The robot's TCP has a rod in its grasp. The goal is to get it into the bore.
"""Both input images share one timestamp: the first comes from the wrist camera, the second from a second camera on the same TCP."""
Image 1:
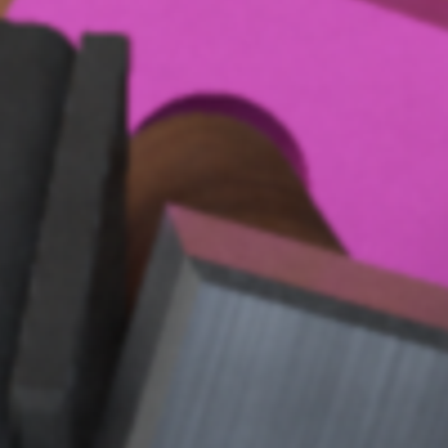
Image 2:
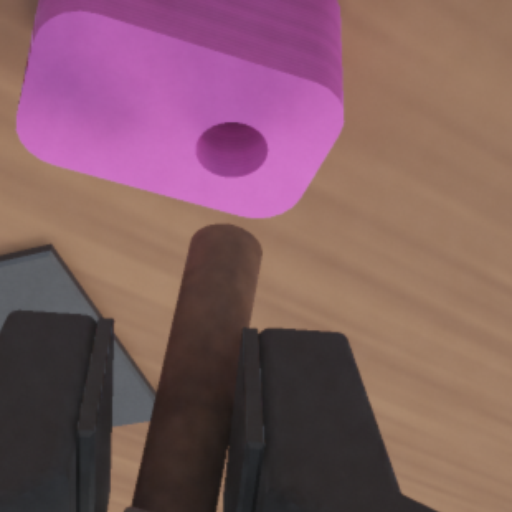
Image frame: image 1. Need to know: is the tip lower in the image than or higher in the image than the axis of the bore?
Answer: Higher

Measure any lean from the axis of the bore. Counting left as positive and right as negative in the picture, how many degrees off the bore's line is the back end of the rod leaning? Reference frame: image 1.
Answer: -7°

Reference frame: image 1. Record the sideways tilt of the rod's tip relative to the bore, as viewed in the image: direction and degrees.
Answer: Left, 7°

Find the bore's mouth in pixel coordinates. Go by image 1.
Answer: [212, 190]

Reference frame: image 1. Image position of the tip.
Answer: [198, 215]

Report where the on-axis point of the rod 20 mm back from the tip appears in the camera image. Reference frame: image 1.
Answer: [242, 317]

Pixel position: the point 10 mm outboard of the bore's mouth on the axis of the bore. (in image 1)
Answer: [200, 230]

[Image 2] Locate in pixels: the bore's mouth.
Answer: [231, 150]

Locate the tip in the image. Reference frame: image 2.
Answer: [227, 244]

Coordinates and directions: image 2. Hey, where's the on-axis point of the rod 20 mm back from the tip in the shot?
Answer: [197, 393]

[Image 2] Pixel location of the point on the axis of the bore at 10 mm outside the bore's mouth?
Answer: [229, 215]

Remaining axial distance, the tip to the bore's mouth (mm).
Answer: 13.3 mm

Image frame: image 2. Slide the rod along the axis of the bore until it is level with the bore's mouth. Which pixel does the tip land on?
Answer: [230, 158]

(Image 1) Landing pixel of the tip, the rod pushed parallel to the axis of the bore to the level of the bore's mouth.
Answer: [214, 164]
